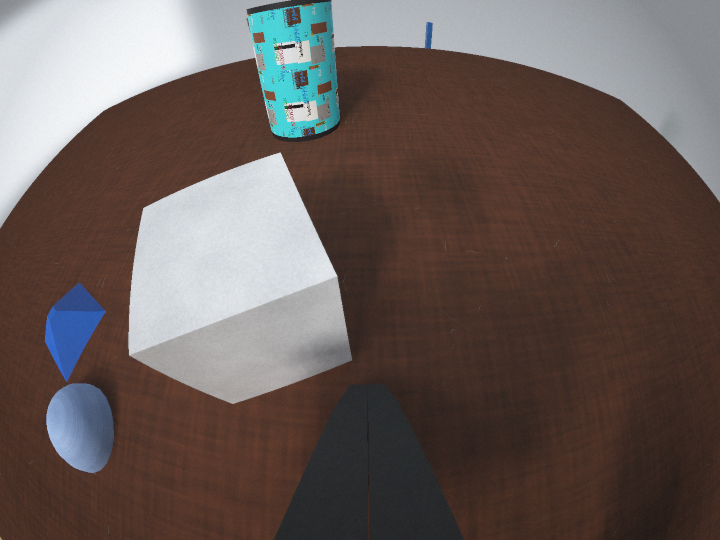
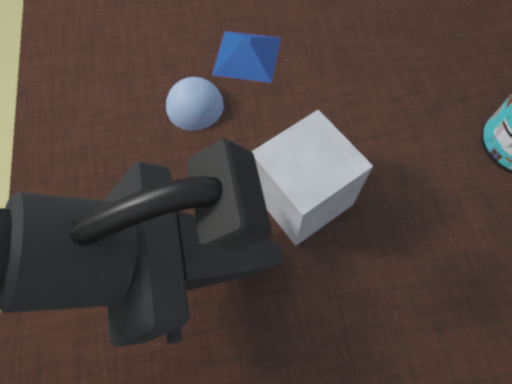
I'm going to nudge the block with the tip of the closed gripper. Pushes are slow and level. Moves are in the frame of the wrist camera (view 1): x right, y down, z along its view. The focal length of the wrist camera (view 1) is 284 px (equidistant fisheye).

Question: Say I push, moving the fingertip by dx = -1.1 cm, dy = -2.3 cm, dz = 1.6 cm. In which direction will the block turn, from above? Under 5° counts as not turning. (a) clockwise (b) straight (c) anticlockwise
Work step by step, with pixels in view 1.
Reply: The push goes from [367, 392] to [341, 330].
In view 1, it goes mostly up.
The center of mass is at [247, 290]. Projected to the push's height, it's at [267, 320].
The push's line passes right of the center of mass.
Pushing up, right of the center of mass, turns it counterclockwise.
Answer: c
